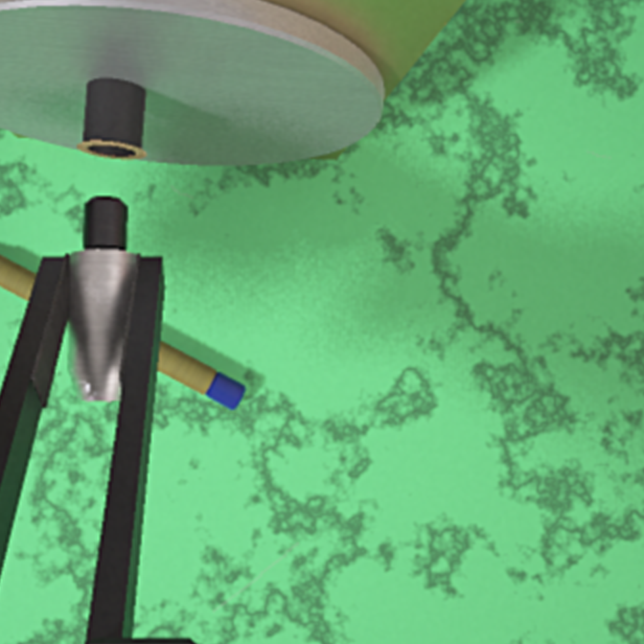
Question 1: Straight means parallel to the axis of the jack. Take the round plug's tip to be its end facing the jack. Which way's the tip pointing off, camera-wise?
Away from the camera.

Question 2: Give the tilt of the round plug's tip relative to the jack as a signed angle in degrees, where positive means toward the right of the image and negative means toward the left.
-3°

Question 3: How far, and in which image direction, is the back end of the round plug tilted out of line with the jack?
3° to the right

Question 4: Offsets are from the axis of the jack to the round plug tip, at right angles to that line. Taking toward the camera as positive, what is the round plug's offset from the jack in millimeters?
-5.1 mm
